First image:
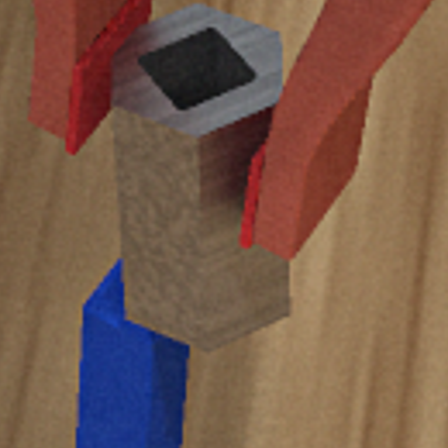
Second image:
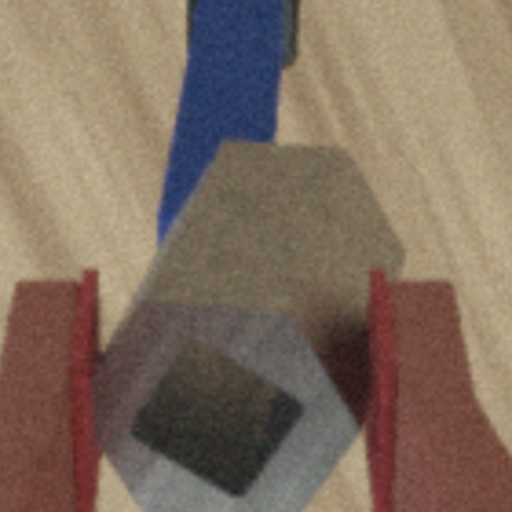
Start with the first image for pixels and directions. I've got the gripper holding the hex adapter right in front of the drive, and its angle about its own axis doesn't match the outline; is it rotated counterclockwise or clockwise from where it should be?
It's rotated 29.5° clockwise from where it should be.

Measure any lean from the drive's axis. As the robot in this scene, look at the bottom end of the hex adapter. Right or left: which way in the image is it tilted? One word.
right

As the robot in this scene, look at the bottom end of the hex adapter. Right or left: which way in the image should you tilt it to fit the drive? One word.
left

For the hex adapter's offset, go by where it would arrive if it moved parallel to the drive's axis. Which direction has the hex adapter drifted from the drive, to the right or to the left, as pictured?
It has drifted to the right.

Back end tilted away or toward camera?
away

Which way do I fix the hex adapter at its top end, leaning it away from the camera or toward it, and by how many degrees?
Toward the camera, 5.8°
